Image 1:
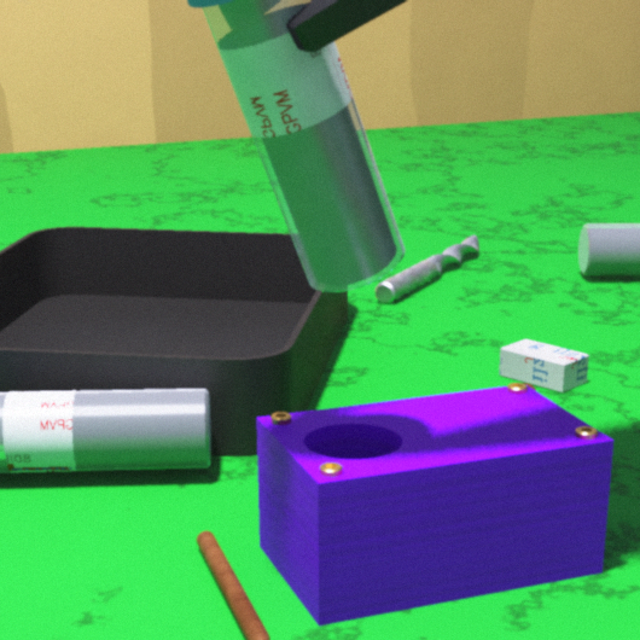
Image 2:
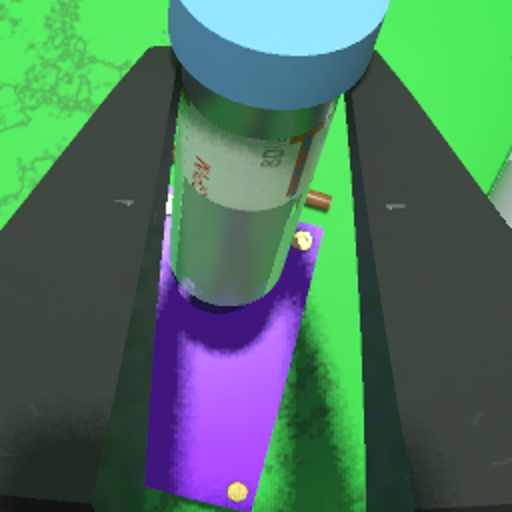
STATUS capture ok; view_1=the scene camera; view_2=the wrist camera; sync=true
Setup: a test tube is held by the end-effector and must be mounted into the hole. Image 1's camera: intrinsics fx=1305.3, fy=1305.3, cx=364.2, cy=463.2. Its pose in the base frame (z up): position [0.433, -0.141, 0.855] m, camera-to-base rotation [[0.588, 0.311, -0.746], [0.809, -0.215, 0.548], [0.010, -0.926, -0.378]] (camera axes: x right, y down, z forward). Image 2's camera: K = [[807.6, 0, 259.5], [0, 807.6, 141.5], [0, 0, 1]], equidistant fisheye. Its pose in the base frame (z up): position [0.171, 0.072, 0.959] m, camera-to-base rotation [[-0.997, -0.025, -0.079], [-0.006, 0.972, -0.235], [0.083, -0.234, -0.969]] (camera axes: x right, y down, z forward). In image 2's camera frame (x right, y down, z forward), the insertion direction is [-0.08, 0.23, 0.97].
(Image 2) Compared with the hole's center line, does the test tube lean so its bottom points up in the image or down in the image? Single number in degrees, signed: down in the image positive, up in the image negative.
22

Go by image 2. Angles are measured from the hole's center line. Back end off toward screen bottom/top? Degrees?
Toward screen top, 22°

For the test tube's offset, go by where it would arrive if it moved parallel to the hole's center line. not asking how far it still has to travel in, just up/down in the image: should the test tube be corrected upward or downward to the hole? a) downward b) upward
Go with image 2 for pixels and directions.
b

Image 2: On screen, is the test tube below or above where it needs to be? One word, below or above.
below

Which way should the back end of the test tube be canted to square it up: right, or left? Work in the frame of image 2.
It should be canted left.

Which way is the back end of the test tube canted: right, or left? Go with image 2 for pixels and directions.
It's canted right.
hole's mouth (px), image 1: (353, 440)
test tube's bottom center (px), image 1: (357, 268)
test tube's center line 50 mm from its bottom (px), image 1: (291, 86)
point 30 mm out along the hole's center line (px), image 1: (353, 335)
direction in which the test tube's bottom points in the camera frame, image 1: [0.32, 0.79, 0.52]
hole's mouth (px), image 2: (219, 267)
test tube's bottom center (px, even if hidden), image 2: (226, 255)
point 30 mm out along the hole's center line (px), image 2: (223, 257)
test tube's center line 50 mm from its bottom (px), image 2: (251, 127)
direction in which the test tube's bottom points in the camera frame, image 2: [-0.12, 0.57, 0.81]
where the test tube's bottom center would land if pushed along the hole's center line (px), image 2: (219, 271)
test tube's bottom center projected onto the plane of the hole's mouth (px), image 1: (356, 439)

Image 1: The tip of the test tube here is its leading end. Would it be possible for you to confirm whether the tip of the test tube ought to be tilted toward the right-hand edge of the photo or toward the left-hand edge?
It ought to be tilted toward the left-hand edge.
